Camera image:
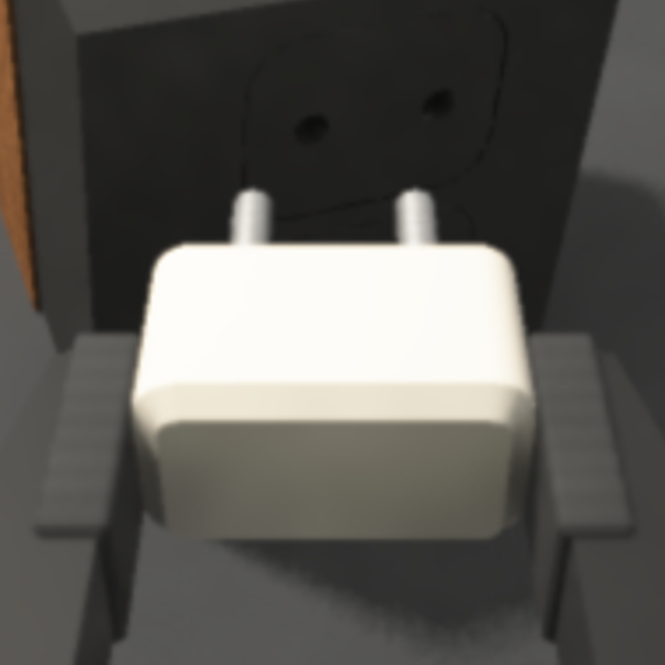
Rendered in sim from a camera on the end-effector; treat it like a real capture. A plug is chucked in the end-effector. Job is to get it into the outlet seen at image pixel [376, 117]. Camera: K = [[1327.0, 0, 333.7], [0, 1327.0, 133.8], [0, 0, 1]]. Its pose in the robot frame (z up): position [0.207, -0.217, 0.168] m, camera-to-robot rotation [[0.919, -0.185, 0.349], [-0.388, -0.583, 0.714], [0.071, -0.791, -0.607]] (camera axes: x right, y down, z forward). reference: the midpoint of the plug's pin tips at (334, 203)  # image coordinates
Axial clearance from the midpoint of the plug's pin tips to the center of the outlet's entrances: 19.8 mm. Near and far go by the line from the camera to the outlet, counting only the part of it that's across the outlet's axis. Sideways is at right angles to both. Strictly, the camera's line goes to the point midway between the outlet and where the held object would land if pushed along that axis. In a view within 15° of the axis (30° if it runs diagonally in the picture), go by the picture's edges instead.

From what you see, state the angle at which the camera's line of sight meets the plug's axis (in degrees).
39°

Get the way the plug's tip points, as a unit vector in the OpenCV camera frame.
[0.00, -0.59, 0.81]

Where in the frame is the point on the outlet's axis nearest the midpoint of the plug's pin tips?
(441, 208)

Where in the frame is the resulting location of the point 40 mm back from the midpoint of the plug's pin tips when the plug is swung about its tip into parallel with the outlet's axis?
(495, 460)

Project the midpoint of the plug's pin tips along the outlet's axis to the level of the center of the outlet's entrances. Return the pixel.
(274, 107)

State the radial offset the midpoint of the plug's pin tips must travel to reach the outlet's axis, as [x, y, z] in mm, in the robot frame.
[14.9, 0.0, -4.9]

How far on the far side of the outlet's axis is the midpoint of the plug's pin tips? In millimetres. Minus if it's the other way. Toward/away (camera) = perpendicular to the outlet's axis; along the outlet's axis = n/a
-11.8

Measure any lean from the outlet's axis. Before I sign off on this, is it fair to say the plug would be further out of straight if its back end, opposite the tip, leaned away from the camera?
No

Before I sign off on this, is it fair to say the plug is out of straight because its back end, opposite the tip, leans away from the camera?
No

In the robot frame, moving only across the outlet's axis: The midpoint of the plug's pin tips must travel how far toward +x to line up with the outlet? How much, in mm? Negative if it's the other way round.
+14.9

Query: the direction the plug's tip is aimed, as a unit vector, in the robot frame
[0.39, 0.92, -0.03]

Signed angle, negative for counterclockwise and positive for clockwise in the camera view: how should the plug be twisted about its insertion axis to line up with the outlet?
4°

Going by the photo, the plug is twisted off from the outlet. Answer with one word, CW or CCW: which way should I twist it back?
CW

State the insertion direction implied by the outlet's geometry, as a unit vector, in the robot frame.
[0.00, 1.00, 0.00]

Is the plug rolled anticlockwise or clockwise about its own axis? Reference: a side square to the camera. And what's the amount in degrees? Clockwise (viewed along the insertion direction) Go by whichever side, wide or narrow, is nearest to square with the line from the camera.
0°

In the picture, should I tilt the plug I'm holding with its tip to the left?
Yes

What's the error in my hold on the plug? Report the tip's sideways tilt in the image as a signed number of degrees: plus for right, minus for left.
19°
